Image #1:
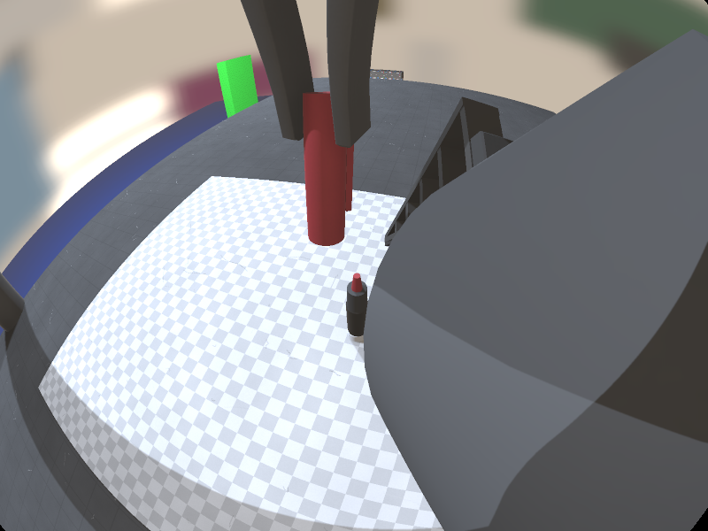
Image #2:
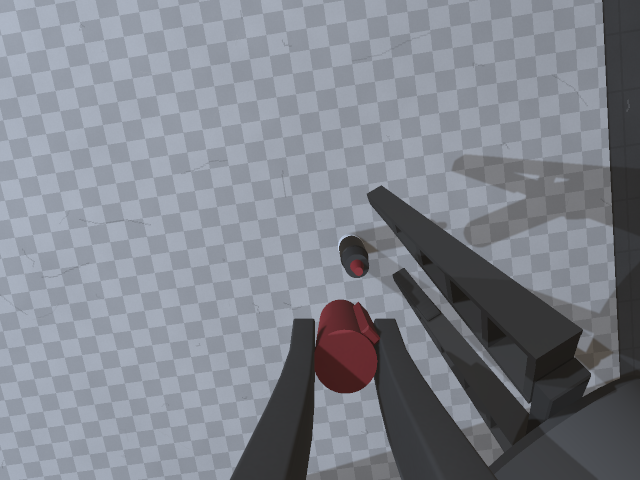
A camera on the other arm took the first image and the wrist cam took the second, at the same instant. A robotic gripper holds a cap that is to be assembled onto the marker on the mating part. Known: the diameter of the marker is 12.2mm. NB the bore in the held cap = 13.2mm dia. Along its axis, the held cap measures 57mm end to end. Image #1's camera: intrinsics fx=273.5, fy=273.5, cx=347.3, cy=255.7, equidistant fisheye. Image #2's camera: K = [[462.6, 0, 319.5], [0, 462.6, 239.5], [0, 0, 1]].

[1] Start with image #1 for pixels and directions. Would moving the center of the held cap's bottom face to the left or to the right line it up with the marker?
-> right
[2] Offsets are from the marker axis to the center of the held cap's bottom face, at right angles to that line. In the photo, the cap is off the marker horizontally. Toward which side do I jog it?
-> The right side
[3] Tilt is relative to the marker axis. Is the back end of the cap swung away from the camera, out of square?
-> Yes
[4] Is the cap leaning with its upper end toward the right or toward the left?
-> Its upper end is leaning toward the right.
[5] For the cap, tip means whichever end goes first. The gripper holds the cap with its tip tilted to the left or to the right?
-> The tip is tilted to the left.
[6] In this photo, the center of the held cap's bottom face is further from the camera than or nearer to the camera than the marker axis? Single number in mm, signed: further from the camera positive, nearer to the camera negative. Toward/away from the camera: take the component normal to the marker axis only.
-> -5
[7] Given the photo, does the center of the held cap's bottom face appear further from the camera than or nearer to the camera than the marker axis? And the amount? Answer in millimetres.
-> nearer, 5 mm
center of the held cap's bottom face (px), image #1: (326, 236)
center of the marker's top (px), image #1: (356, 275)
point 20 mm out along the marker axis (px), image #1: (356, 247)
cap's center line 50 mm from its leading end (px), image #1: (325, 112)
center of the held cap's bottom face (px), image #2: (340, 320)
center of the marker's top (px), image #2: (358, 271)
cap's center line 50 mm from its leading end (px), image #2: (344, 354)
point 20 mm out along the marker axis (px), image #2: (362, 283)
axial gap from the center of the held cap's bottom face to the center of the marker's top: 32 mm
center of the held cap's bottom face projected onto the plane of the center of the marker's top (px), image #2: (338, 294)
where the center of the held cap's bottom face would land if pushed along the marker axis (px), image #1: (332, 284)
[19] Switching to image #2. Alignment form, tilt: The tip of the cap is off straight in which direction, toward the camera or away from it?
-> The tip is off straight by 10° away from the camera.
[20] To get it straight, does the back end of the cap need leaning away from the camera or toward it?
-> Away from the camera
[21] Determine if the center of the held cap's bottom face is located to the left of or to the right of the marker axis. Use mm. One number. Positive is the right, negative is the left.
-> -11
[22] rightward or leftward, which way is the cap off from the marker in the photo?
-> leftward
